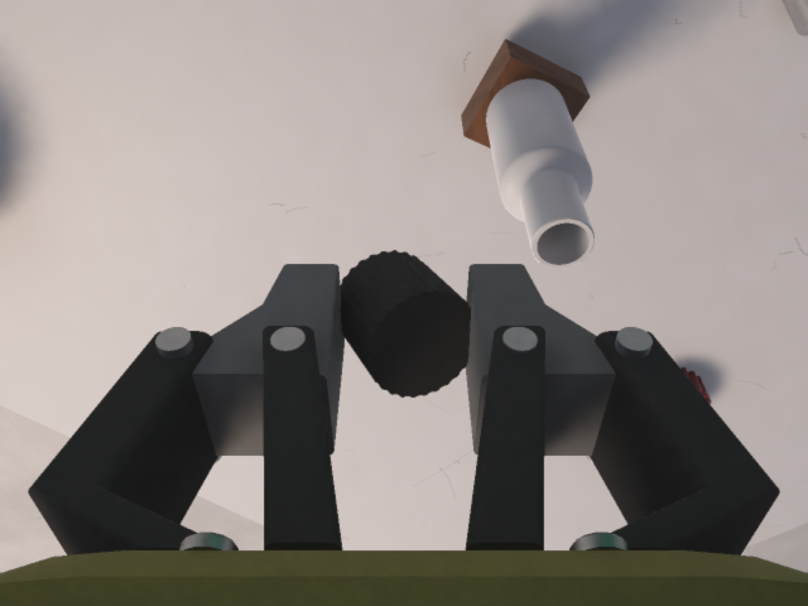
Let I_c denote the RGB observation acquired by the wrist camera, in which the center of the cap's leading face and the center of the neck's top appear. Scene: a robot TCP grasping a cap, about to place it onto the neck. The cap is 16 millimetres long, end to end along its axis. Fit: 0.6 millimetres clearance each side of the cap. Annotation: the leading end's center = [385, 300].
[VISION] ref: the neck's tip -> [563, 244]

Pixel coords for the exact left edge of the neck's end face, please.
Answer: [531, 248]
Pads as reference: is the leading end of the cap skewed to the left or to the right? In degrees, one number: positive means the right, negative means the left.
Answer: -23.1
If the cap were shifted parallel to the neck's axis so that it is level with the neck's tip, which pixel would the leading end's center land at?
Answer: [387, 230]
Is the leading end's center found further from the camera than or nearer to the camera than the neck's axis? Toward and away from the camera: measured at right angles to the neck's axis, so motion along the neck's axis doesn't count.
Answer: Nearer
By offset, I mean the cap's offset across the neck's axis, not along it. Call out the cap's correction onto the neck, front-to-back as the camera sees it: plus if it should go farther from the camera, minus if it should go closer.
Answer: +9.2 mm
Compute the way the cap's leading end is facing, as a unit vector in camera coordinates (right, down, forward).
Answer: [-0.39, -0.43, 0.81]
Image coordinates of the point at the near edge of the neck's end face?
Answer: [562, 218]
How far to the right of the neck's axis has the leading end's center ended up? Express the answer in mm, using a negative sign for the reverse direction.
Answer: -33.2
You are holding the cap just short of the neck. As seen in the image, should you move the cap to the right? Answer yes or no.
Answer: Yes
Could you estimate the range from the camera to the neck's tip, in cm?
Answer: 13.9 cm
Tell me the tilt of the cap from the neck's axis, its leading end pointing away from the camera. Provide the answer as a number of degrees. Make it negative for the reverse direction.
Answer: 9.2
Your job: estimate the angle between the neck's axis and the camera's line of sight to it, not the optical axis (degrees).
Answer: 38.3°
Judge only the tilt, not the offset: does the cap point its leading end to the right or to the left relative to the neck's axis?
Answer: Left
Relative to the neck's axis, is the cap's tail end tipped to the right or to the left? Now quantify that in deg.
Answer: Right, 25.1°
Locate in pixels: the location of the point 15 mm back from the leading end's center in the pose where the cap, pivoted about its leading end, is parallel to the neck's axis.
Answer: [383, 364]
